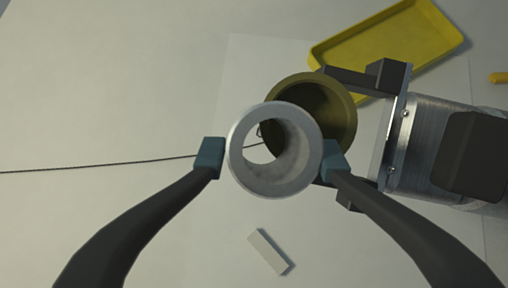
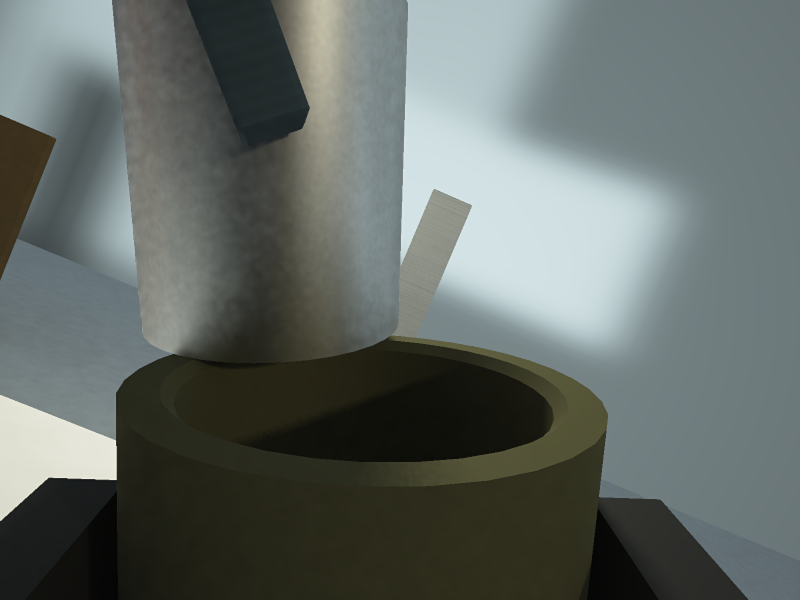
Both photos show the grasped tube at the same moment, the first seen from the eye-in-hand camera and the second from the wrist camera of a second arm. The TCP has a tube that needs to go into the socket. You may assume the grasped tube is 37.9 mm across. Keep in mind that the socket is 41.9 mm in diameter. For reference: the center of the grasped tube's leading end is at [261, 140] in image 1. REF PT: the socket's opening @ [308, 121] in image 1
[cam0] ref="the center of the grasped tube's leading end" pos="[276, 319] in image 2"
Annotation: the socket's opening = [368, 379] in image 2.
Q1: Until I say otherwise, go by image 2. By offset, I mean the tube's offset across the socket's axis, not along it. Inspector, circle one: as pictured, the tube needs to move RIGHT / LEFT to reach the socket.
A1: Right
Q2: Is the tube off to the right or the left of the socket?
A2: It's off to the left.
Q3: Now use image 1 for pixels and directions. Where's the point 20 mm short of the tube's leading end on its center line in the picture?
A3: [266, 144]
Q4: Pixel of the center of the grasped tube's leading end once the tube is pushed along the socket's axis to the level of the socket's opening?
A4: [261, 139]
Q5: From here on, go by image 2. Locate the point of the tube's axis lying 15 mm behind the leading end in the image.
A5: [274, 222]
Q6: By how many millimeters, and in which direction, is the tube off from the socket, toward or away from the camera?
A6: 24 mm away from the camera
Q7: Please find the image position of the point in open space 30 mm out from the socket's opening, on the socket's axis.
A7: [383, 111]
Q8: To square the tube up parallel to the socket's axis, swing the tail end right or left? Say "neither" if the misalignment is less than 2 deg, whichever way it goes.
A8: Right
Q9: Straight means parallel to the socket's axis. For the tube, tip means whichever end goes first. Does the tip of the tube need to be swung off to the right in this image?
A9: No.
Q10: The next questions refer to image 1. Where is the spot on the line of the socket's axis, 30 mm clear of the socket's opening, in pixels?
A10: [320, 119]
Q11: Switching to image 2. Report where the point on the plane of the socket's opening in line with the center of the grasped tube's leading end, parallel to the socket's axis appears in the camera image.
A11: [276, 334]
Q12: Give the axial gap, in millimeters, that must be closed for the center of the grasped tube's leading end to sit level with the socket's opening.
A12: 2 mm
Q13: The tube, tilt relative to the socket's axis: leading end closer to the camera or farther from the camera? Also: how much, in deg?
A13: 6.2 deg farther
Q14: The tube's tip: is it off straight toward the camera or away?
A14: Away, by 6.2°.
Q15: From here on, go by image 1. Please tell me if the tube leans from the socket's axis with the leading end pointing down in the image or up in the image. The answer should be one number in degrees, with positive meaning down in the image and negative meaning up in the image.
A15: -3.2
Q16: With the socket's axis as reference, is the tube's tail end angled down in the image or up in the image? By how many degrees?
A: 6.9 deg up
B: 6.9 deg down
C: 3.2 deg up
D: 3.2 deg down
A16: D
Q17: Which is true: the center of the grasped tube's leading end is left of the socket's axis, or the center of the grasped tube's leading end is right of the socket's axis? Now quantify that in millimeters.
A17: 25 mm left
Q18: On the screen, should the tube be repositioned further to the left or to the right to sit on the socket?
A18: It should be repositioned further to the right.
